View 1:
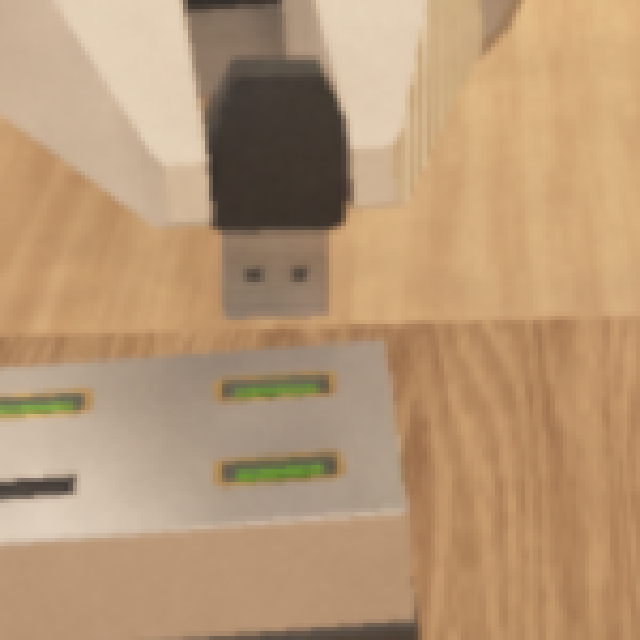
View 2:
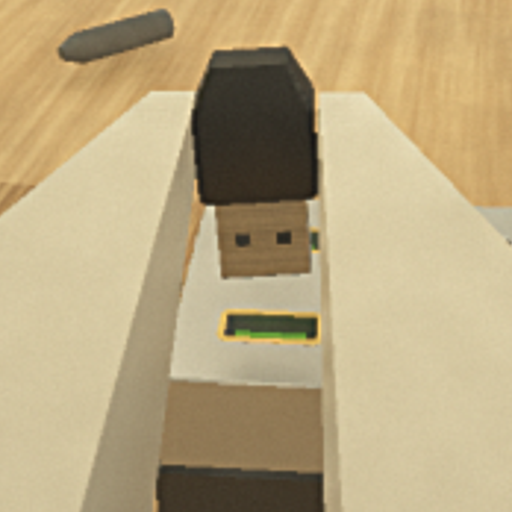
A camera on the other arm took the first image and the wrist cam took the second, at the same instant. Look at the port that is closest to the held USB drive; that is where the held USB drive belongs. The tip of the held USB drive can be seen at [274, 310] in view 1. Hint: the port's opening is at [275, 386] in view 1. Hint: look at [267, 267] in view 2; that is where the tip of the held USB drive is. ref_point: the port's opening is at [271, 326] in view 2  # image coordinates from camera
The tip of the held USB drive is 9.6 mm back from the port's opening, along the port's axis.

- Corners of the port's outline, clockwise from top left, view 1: [221, 381], [328, 373], [330, 392], [221, 400]
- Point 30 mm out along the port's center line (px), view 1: [257, 148]
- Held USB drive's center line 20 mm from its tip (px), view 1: [276, 151]
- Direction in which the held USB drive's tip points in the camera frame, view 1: [-0.05, 0.91, 0.41]
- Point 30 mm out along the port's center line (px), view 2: [272, 128]
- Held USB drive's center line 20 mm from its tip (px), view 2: [255, 131]
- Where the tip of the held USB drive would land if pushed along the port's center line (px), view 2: [266, 328]
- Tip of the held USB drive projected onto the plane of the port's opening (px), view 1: [280, 384]
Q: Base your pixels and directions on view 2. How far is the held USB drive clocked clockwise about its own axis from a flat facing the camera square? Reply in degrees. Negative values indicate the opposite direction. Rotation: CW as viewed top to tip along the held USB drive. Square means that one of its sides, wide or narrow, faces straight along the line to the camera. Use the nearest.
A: 4
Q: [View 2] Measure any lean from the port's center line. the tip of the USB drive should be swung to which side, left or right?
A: left
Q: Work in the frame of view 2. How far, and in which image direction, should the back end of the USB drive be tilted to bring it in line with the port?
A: 4° to the right
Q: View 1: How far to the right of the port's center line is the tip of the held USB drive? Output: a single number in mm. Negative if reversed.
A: 0.6
